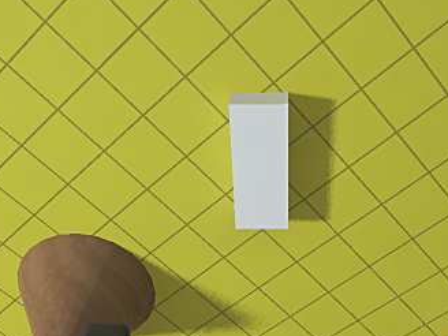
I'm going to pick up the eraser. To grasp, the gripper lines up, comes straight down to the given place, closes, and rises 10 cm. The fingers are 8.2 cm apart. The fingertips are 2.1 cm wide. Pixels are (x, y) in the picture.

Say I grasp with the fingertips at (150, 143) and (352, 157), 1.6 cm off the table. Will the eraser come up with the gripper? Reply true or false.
false
